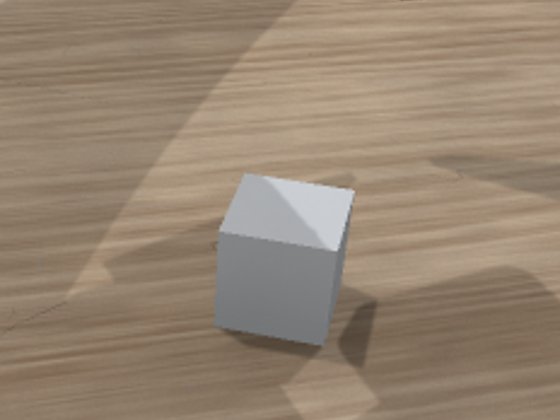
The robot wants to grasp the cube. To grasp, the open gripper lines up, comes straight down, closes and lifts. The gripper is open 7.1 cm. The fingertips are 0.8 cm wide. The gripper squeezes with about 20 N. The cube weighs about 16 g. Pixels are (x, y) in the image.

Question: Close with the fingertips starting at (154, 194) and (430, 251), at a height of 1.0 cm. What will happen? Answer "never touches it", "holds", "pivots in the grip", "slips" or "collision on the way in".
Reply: never touches it
